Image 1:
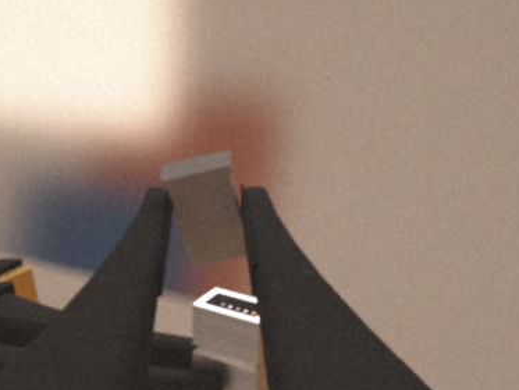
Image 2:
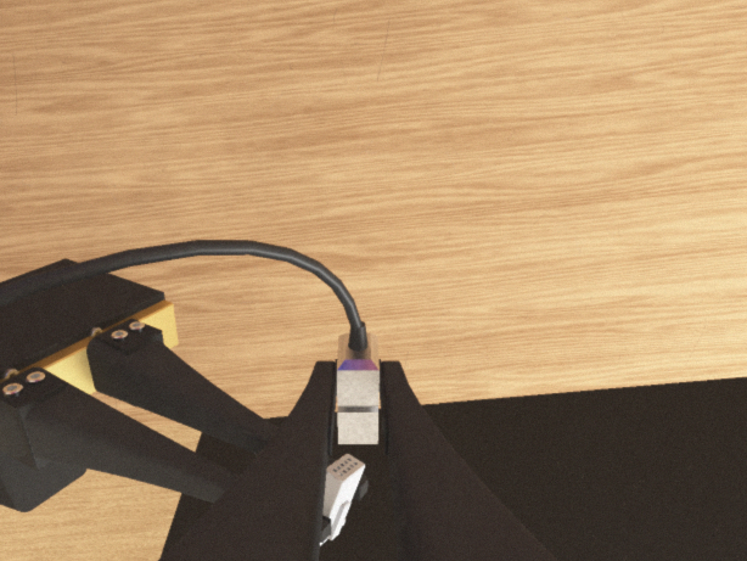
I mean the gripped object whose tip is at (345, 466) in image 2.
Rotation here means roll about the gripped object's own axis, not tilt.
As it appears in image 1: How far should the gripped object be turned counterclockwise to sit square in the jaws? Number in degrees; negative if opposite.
-1
